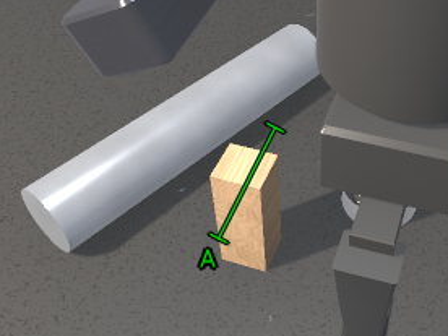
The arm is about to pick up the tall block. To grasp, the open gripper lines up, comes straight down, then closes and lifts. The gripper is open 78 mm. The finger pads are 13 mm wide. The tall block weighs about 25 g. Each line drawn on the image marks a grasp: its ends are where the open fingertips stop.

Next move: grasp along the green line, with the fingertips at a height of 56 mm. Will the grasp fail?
No.
